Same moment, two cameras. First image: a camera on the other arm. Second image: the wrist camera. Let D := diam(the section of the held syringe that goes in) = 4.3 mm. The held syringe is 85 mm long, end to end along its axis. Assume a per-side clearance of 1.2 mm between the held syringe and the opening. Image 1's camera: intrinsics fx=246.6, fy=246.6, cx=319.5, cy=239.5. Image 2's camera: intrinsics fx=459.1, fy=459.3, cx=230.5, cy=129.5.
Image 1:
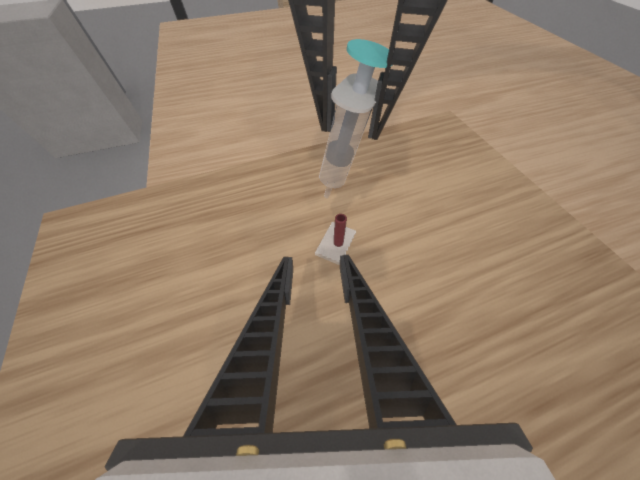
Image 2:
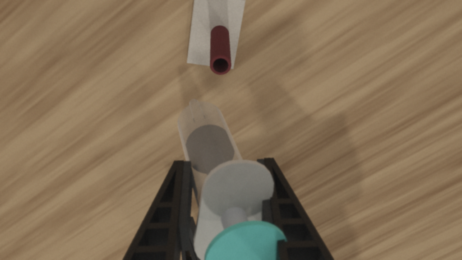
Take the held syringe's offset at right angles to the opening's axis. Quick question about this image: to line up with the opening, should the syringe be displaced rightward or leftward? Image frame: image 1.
It should be displaced rightward.
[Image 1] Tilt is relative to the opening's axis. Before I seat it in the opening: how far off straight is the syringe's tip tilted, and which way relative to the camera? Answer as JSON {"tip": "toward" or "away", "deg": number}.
{"tip": "toward", "deg": 2}
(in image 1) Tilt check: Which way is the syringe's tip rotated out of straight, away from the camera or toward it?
The tip is rotated 2° toward the camera.
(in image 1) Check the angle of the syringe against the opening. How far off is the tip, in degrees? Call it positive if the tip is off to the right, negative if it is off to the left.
-11°
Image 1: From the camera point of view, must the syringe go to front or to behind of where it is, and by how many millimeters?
To behind, 1.6 mm
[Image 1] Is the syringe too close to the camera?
Yes.
